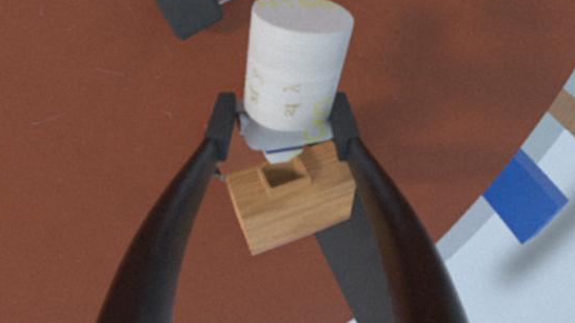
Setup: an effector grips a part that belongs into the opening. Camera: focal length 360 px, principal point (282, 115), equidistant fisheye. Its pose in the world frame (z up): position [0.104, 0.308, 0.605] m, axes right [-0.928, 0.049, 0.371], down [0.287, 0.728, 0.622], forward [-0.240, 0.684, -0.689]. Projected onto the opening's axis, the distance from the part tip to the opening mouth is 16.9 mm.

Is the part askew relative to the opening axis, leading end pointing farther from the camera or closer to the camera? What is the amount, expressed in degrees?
closer, 2°
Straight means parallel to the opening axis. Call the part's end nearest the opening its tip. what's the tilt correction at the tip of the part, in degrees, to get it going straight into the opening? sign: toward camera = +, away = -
-2°
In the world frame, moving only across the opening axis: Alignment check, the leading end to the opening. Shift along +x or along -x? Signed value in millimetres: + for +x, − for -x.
-4
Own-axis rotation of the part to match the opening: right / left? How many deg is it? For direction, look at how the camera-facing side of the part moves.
right, 3°
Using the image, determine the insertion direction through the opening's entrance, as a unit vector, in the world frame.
[0.00, 1.00, 0.00]
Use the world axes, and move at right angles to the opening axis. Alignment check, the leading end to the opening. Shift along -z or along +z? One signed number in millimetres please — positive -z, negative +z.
+5
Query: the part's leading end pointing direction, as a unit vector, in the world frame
[0.18, 0.98, -0.02]
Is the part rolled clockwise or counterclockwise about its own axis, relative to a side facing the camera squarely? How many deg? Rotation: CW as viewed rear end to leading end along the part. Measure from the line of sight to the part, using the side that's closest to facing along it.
counterclockwise, 25°
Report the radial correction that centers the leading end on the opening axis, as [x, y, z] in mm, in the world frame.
[-3.5, 0.0, -4.5]
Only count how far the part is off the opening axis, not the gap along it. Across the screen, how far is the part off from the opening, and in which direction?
2 mm to the left
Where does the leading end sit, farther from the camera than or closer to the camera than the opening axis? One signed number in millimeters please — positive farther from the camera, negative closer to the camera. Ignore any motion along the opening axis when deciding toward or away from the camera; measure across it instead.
-5
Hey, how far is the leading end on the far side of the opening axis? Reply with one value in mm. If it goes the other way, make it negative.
-5
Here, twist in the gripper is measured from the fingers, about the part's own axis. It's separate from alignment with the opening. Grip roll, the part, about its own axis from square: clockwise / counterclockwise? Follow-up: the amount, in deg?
counterclockwise, 19°
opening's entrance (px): (283, 172)
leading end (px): (277, 157)
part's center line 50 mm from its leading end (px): (296, 55)
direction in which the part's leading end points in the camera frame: [-0.13, 0.76, 0.64]
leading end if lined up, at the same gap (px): (281, 148)
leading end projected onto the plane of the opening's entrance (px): (279, 181)
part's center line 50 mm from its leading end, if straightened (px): (269, 59)
